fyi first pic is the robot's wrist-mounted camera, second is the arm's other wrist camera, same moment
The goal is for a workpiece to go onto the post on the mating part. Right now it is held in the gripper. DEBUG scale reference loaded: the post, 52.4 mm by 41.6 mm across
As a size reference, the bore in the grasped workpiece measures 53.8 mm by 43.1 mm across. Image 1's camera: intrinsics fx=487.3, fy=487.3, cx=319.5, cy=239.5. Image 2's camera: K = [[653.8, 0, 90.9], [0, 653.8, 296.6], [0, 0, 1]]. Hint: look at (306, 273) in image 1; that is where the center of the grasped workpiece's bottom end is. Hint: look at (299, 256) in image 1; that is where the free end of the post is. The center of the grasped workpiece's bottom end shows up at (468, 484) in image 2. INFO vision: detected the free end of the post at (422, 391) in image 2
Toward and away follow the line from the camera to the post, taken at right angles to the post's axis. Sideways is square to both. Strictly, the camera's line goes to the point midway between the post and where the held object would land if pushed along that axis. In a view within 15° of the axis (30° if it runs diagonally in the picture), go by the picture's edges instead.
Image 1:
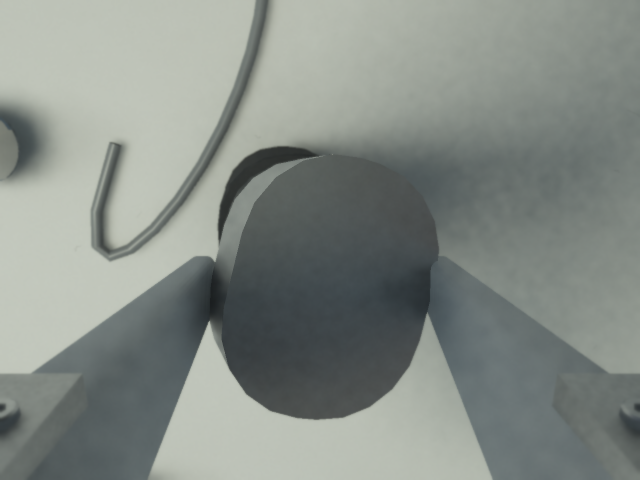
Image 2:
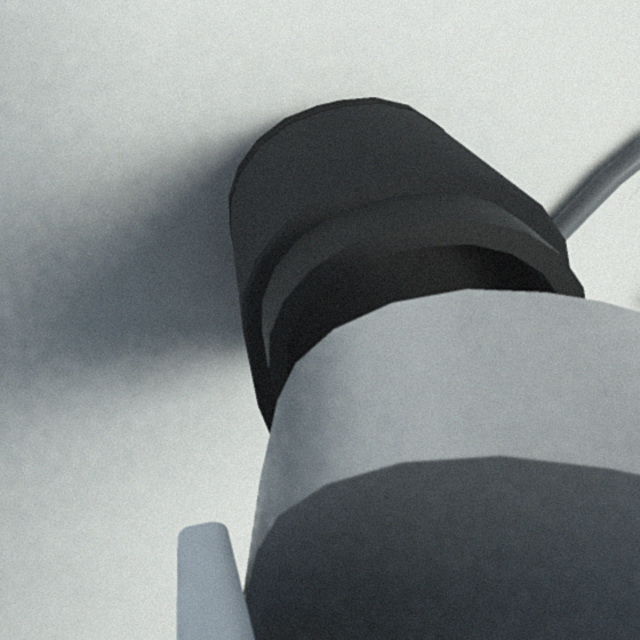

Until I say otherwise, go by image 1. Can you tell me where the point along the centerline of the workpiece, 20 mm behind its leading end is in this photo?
(336, 289)
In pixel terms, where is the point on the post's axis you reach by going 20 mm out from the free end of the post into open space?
(307, 277)
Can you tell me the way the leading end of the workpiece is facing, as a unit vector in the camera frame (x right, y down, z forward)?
[-0.35, -0.11, 0.93]
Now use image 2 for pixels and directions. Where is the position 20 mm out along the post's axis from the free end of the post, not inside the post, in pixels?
(473, 491)
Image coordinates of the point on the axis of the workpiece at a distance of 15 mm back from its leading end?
(485, 601)
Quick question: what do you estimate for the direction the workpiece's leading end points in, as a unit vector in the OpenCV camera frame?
[0.31, -0.59, 0.75]
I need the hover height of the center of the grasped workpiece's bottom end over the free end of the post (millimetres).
18.5 mm
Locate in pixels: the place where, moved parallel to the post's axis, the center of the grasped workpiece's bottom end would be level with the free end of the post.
(422, 393)
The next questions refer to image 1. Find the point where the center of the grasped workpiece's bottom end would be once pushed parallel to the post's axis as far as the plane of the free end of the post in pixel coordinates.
(299, 255)
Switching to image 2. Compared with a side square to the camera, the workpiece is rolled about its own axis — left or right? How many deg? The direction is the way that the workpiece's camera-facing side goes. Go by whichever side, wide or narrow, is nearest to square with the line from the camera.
Right, 22°
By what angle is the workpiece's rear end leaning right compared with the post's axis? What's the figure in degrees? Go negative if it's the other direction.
-14
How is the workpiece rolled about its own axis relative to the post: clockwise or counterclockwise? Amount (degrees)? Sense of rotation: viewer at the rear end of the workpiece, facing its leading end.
Clockwise, 17°
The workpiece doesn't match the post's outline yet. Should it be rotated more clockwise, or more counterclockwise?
It should be rotated more counterclockwise.
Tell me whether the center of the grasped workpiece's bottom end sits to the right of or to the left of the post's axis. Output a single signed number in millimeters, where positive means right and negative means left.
-0.2
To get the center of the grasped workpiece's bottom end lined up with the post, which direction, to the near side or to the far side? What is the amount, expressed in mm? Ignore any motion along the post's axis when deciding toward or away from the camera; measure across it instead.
Near side, 0.3 mm
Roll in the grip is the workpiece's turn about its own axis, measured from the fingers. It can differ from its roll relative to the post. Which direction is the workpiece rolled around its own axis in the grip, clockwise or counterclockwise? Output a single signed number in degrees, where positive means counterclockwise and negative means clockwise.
-15
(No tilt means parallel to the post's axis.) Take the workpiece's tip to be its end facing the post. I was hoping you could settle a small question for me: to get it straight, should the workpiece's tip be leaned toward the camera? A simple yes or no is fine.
No
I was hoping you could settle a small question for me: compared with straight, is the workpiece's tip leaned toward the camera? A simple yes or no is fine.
Yes
